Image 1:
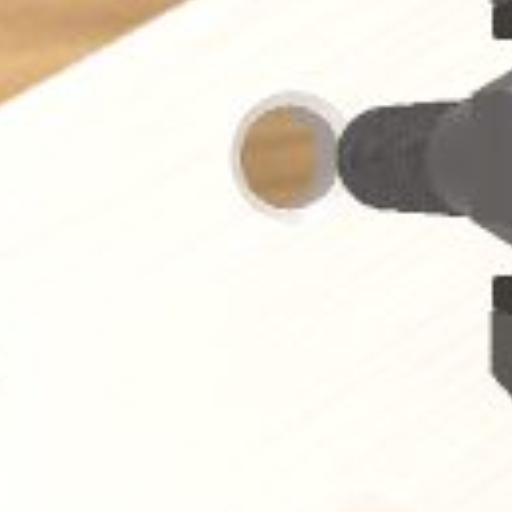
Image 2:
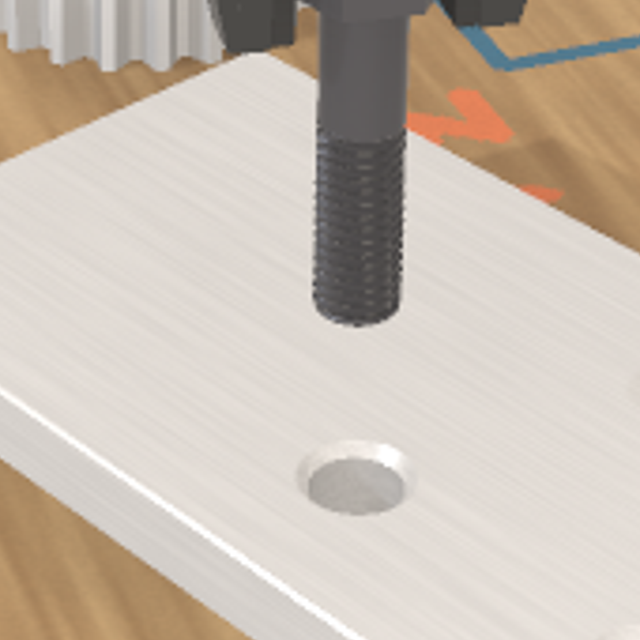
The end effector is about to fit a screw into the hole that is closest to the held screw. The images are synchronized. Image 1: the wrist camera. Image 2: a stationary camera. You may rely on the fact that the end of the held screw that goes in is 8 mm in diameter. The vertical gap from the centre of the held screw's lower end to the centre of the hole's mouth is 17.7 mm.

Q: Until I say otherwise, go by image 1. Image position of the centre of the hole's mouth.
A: (294, 157)
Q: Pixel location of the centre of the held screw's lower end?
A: (384, 158)
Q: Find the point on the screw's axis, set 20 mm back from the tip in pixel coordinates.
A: (488, 158)
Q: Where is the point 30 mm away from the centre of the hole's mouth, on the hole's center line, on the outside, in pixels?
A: (422, 157)
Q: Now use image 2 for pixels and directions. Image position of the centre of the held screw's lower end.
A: (356, 303)
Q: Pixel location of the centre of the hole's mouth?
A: (356, 477)
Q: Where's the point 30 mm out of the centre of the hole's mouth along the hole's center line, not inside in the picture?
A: (364, 195)
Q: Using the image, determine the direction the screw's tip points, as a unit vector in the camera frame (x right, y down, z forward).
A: [-0.01, 0.90, 0.43]
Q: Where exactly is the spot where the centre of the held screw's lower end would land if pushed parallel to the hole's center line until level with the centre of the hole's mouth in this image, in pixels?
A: (352, 466)
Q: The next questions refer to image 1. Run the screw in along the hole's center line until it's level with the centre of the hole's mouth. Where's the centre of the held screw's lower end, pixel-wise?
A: (313, 158)
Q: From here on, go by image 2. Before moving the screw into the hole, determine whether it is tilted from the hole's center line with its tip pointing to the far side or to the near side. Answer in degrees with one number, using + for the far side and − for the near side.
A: 0
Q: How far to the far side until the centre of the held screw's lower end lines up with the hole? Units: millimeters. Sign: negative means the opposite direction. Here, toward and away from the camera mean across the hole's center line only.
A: -1.6
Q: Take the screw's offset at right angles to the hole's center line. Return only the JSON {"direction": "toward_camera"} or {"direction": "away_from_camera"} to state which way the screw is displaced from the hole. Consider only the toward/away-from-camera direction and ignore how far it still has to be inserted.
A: {"direction": "away_from_camera"}
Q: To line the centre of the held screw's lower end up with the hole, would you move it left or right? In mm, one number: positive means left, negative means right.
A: -0.4
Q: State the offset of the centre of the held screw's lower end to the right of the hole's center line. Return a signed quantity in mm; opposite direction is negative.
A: -0.4
